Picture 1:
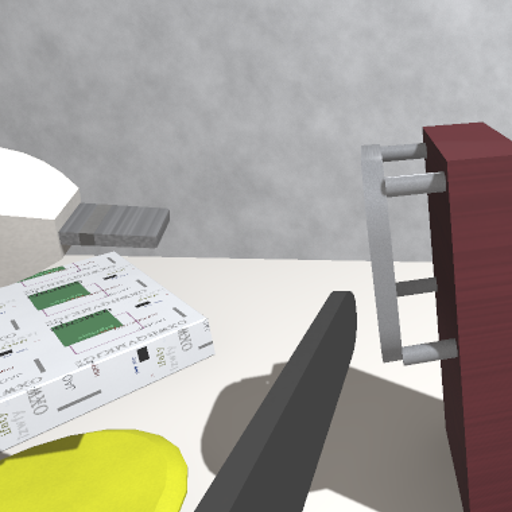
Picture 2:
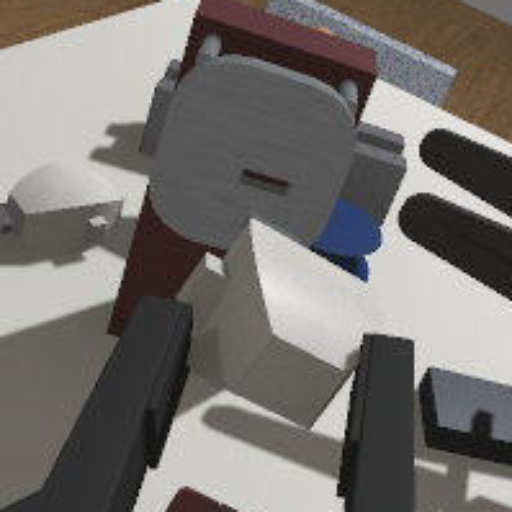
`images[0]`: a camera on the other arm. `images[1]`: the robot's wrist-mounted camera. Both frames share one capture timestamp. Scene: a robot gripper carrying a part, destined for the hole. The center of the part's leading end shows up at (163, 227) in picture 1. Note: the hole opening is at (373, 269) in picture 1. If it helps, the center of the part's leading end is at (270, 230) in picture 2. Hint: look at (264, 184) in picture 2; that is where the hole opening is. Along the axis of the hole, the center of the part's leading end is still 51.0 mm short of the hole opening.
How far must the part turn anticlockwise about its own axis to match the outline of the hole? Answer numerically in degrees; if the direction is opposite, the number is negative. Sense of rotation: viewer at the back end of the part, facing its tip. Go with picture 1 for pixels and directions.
16

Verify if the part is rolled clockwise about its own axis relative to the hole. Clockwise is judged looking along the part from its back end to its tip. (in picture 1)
Yes
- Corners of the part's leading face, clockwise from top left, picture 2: (251, 211), (297, 237), (288, 250), (242, 223)
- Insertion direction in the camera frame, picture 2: [-0.06, -0.50, 0.87]
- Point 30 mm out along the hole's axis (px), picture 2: (255, 244)
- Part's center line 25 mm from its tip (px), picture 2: (276, 282)

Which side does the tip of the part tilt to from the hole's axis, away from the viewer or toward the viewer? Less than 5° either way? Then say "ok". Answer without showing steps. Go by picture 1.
Away

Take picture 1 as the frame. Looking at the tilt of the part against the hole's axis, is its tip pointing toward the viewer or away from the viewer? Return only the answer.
Away

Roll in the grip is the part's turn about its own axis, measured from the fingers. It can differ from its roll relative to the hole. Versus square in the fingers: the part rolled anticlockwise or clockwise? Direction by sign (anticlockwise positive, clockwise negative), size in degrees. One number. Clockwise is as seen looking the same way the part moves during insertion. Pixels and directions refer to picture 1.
-26
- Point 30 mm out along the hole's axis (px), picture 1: (262, 283)

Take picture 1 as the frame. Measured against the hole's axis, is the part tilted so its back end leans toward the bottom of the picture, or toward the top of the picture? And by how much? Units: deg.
10° up

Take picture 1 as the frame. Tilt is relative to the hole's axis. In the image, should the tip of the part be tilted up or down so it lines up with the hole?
up
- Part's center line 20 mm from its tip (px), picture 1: (70, 222)
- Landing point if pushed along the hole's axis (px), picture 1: (366, 206)

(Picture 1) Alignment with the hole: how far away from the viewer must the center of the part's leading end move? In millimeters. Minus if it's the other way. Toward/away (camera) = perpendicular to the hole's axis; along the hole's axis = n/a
6.5

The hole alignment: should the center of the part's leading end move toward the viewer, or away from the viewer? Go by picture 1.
Away
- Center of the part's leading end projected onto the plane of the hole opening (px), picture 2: (284, 127)
